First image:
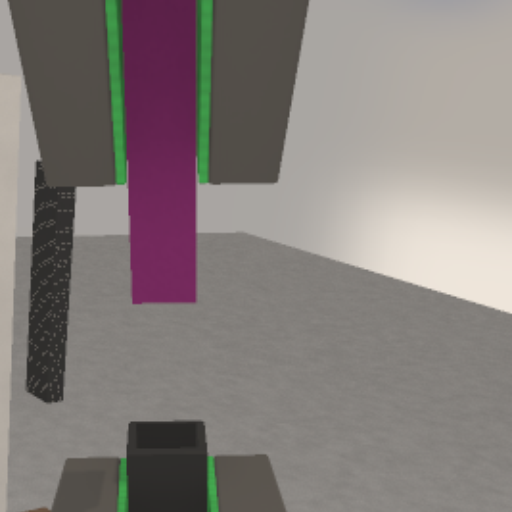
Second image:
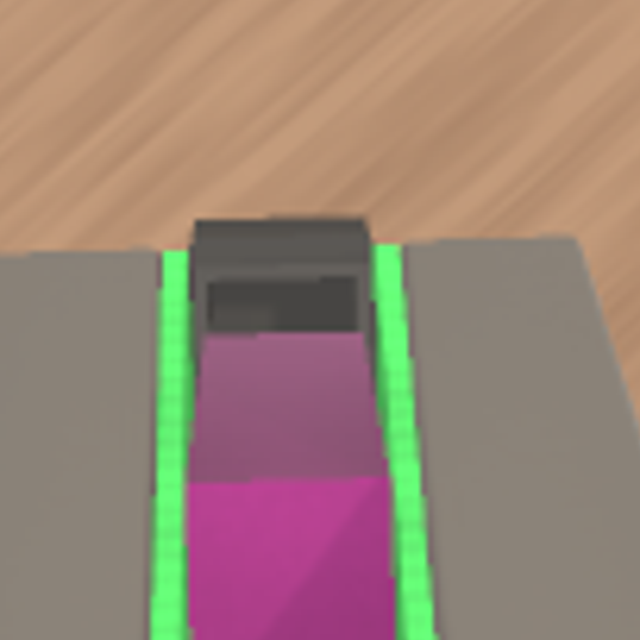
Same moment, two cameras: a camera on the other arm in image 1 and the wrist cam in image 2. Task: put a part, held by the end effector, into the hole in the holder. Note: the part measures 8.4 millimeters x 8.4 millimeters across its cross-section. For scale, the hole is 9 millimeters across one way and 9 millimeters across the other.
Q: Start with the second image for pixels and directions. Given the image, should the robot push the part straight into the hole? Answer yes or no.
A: Yes. It's lined up and straight, so slide it straight in.
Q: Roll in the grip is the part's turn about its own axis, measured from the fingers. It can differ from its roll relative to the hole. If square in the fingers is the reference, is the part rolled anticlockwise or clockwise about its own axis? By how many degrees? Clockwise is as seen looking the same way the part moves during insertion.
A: 0°
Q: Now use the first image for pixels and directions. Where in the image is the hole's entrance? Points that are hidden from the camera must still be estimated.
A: (166, 435)
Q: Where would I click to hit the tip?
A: (164, 294)
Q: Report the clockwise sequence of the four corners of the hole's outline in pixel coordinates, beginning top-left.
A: (136, 423), (196, 422), (198, 447), (135, 448)
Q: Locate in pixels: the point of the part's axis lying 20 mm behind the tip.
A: (161, 131)
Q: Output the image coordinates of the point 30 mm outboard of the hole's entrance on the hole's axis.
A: (162, 219)
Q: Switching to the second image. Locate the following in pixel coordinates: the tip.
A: (285, 410)
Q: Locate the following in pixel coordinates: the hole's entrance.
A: (283, 352)
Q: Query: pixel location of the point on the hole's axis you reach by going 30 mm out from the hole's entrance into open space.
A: (286, 443)
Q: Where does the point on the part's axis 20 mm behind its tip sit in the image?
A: (287, 483)
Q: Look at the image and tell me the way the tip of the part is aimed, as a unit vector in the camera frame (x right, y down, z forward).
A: [0.00, -0.24, 0.97]
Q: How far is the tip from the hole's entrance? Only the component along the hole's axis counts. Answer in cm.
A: 2.0 cm
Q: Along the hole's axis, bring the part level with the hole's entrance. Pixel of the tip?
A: (283, 352)
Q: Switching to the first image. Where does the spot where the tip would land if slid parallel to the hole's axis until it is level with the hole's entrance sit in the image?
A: (166, 435)
